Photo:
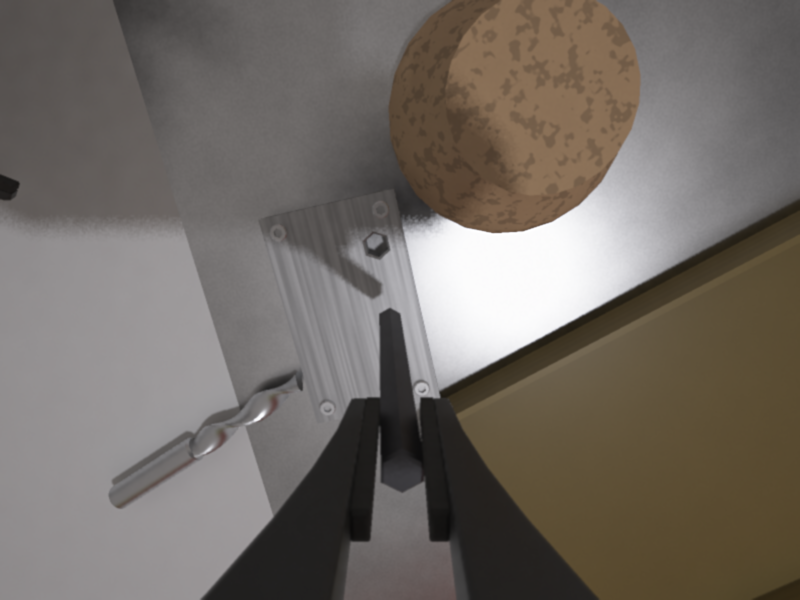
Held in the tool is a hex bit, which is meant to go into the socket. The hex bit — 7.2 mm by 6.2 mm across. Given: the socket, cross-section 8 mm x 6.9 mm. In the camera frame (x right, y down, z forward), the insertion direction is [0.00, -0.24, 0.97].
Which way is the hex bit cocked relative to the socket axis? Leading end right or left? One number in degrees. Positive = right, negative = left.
-2
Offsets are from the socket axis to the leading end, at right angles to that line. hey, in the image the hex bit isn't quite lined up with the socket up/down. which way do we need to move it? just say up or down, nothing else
up
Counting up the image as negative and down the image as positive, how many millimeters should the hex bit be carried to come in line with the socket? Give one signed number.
-18.5 mm
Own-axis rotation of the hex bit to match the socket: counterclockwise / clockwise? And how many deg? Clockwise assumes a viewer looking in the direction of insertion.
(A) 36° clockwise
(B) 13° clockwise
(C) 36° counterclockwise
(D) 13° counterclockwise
D
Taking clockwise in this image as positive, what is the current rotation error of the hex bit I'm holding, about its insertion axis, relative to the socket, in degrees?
+13°
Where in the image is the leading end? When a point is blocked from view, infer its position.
(389, 318)
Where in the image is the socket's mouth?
(376, 245)
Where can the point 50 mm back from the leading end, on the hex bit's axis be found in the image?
(395, 388)
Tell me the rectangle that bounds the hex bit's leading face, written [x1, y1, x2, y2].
[380, 309, 398, 328]
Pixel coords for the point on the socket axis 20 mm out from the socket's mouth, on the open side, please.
(373, 255)
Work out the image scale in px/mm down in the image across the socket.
3.0
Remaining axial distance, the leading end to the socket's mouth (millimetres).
Can't tell exactly from nearly end-on: roughly 15 to 33 mm. A side view would settle it.
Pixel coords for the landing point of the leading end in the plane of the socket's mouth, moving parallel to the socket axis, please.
(391, 300)
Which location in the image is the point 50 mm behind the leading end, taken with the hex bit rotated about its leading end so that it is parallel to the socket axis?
(385, 389)
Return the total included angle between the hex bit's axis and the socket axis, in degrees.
2°
